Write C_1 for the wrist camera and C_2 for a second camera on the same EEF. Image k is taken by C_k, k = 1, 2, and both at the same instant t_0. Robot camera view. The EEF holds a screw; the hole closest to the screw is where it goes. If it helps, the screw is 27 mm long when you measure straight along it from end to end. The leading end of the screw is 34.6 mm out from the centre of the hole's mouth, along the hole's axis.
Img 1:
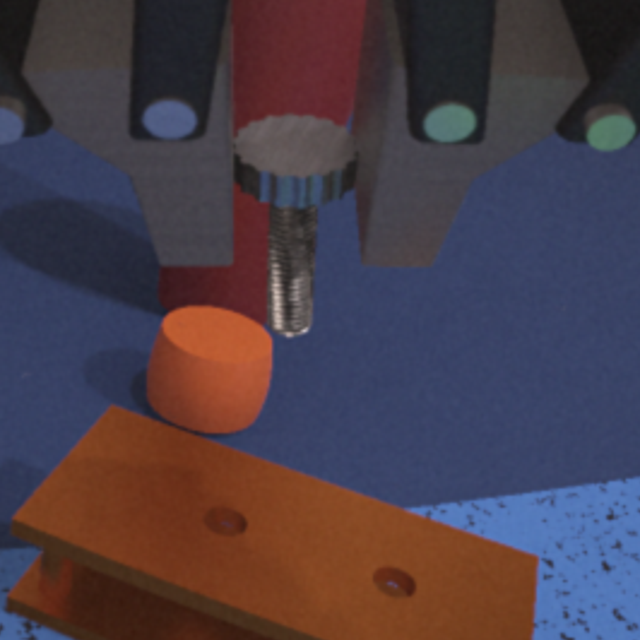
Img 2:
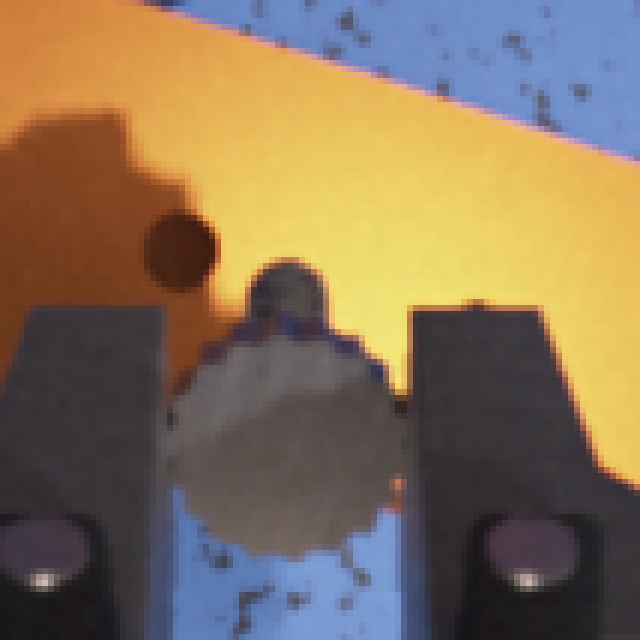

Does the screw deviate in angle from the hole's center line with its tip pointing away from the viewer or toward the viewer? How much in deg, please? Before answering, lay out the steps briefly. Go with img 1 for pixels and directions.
If it were straight, the screw would be seen about 64° from end-on
It's seen about 49° from end-on
Its back end leans 64 - 49 = 15° toward the viewer, so its tip points away from the viewer
=> 15° away

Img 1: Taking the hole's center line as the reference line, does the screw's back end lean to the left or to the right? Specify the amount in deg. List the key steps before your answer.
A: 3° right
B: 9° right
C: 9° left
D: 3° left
Tip at (289,322)
20 mm back along its center line: (293,193)
If it were straight, that would be at (326,180)
The difference has a component of 27.9 px to the left
At about 8.4 px/mm, that's 27.9 / 8.4 = 3.3 mm
Its back end leans asin(3.3 / 20) = 9° that way, so its tip points to the right
=> C

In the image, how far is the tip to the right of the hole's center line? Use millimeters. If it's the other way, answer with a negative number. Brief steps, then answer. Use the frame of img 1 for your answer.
Tip at (289,322), hole at (225,521)
Gap along the axis ≈ 34.6 mm
Pushed straight in, it lands at (235,523)
Its miss has a component of 10.4 px to the right
Scale that way ≈ 6.66 px/mm
Offset = 10.4 / 6.66 = 1.6 mm
=> 1.6
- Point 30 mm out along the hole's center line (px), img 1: (269,350)
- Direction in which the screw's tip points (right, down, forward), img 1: [0.00, 0.71, 0.71]
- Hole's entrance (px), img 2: (182,251)
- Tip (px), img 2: (287,296)
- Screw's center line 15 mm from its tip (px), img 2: (287,376)
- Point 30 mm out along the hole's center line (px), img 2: (252,288)
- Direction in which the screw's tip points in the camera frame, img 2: [0.00, -0.38, 0.93]
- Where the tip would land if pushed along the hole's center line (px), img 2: (200,252)
